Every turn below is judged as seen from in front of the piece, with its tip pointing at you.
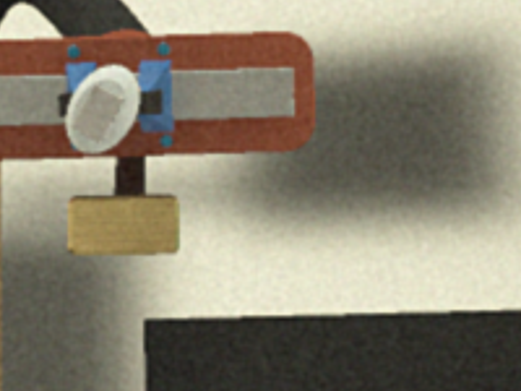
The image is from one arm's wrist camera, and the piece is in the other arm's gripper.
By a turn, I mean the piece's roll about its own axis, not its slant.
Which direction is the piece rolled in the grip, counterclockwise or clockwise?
Clockwise
